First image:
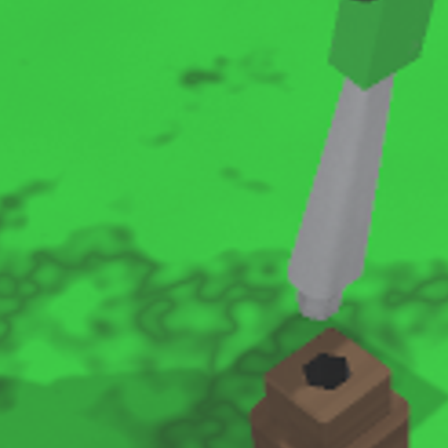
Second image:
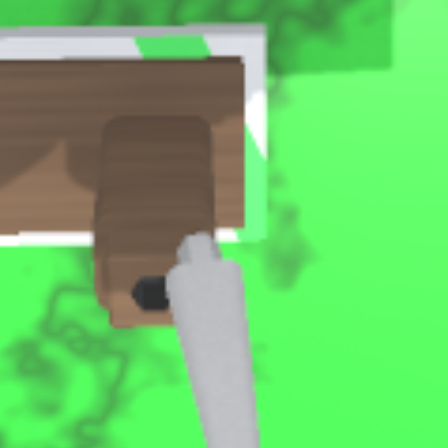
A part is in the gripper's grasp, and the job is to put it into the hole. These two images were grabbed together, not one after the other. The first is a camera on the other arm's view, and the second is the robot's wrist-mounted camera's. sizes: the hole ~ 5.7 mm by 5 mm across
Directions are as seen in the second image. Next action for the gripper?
Swing the part's rear end 6° left and 10° toward the camera, pivoting on its tip. Turn it 2° clockwise, as seen from its rear end. Shift the part 5 mm left and 7 mm away from the camera. Then push it straight in.
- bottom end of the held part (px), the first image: (317, 305)
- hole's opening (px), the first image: (327, 371)
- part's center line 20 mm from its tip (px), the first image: (347, 175)
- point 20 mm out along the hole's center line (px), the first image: (319, 234)
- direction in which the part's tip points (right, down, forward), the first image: [-0.17, 0.54, 0.83]
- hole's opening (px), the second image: (154, 293)
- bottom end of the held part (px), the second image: (198, 247)
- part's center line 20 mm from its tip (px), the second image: (220, 372)
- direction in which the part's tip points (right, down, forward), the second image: [-0.18, -0.61, 0.77]
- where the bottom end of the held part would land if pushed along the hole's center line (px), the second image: (198, 241)
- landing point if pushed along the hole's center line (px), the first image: (317, 314)
